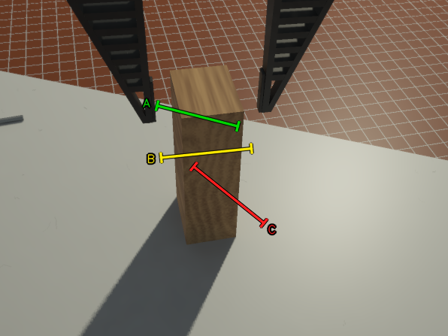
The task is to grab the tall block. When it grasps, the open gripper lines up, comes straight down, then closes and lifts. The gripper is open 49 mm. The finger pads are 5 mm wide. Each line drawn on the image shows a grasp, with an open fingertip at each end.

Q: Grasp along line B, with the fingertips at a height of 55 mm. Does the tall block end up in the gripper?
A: Yes.
